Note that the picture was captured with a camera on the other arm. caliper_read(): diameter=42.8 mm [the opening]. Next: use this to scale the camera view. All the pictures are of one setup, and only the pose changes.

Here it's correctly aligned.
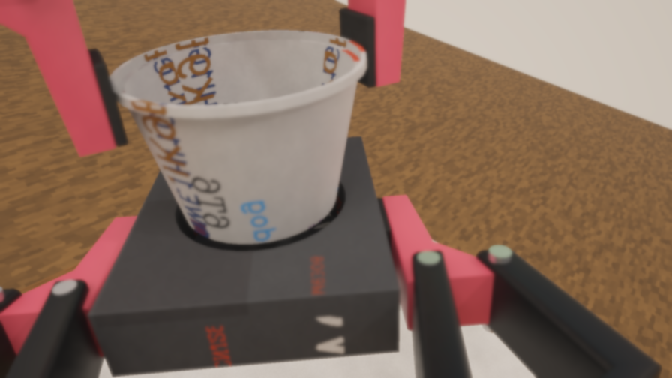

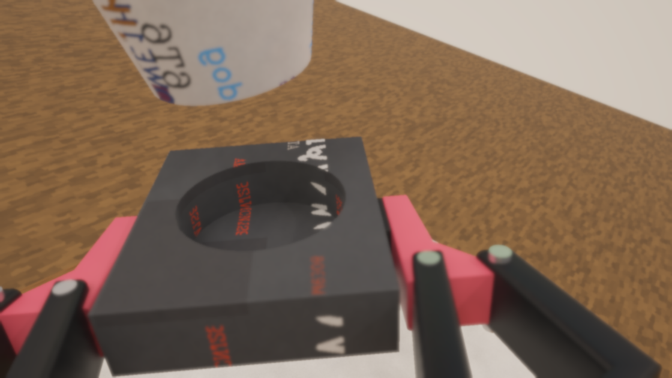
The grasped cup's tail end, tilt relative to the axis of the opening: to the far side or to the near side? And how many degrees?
near side, 4°
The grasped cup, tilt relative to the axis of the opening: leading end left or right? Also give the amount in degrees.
right, 6°
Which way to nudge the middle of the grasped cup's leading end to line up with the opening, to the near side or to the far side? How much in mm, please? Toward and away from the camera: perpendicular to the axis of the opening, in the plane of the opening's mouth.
near side, 8.5 mm
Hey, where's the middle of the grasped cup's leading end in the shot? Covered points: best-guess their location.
(232, 67)
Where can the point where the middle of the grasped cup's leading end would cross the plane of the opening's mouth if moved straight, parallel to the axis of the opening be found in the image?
(250, 184)
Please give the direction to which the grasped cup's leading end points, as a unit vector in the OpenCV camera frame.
[0.14, 0.80, 0.58]

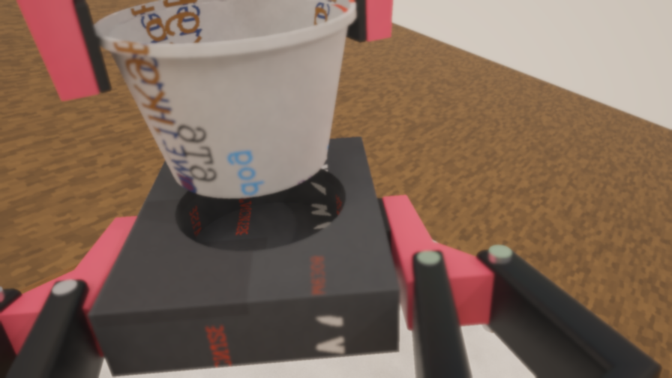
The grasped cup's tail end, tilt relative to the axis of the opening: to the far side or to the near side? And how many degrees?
0°
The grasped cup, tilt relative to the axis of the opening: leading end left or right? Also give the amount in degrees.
0°
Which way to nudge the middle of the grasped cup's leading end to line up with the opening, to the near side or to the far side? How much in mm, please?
near side, 3.7 mm
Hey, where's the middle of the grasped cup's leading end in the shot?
(251, 158)
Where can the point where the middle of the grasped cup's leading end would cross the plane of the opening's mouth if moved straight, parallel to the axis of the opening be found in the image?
(256, 193)
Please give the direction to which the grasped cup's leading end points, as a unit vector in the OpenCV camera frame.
[0.05, 0.86, 0.50]

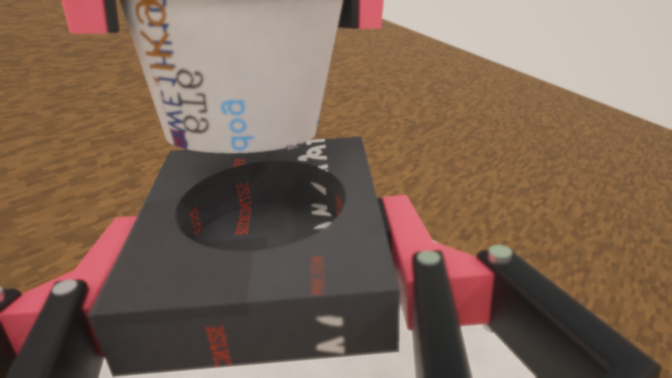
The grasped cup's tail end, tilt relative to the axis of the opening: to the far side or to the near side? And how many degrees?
far side, 10°
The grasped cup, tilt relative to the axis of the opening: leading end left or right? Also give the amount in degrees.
left, 5°
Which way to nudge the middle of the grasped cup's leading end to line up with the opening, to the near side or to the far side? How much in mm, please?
near side, 11.8 mm
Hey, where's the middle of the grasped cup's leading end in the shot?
(242, 132)
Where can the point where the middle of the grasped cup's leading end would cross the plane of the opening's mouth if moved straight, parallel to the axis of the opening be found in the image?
(249, 179)
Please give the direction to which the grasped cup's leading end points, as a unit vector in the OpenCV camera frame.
[-0.01, 0.94, 0.34]

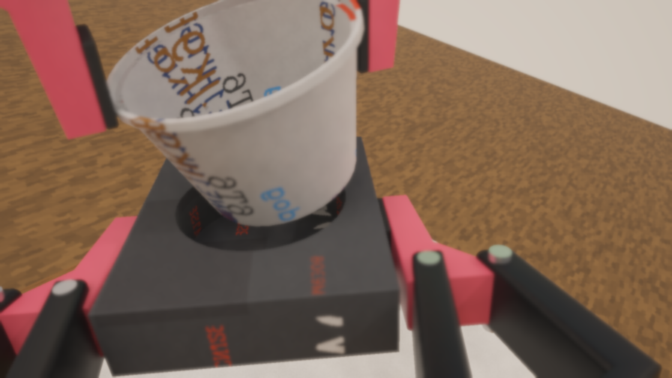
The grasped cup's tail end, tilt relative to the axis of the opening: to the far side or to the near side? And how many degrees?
near side, 10°
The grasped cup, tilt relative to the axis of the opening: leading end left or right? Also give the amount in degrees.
right, 12°
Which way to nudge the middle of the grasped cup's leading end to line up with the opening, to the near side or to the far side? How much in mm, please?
near side, 2.2 mm
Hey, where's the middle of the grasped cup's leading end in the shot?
(282, 170)
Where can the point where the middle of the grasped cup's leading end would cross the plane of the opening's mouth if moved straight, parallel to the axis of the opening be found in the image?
(285, 192)
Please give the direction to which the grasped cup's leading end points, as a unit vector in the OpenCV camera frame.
[0.22, 0.73, 0.65]

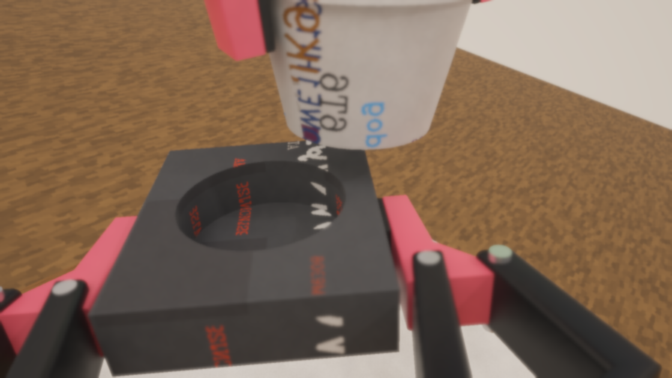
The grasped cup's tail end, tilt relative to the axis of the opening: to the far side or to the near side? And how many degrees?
far side, 2°
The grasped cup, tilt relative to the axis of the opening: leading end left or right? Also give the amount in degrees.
left, 4°
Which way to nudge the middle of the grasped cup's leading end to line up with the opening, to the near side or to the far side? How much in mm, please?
near side, 14.2 mm
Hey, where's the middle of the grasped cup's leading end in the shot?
(357, 120)
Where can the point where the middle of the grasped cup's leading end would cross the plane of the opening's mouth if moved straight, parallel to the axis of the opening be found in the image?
(359, 164)
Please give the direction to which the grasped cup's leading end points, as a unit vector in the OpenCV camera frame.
[-0.01, 0.88, 0.47]

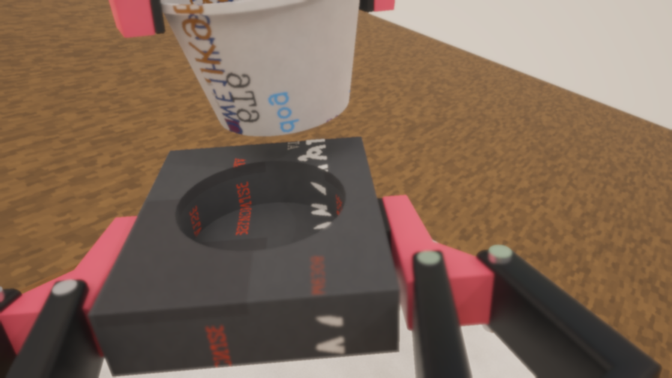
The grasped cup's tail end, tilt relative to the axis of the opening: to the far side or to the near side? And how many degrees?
near side, 1°
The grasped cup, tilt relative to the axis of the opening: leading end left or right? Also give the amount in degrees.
right, 4°
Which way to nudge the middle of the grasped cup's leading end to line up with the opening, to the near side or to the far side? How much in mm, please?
near side, 28.8 mm
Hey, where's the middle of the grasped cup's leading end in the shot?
(284, 106)
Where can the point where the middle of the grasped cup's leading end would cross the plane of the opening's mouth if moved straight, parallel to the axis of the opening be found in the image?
(288, 147)
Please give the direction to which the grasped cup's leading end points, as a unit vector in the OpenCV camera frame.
[0.12, 0.84, 0.53]

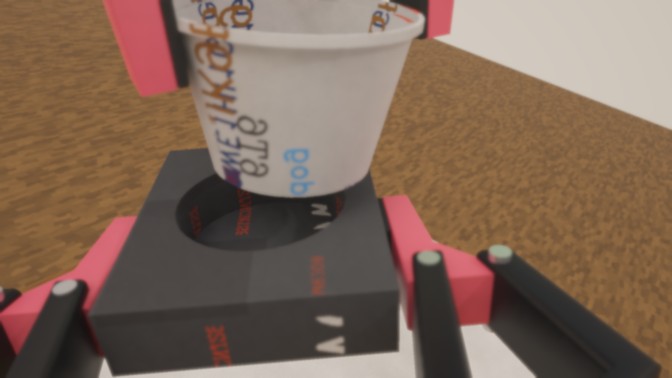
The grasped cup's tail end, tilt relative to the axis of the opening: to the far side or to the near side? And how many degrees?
far side, 1°
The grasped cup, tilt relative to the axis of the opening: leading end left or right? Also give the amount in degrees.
left, 7°
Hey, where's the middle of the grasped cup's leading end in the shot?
(292, 159)
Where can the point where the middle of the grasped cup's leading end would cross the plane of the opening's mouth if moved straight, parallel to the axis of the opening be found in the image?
(296, 195)
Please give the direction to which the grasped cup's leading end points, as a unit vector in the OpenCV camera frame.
[-0.06, 0.88, 0.47]
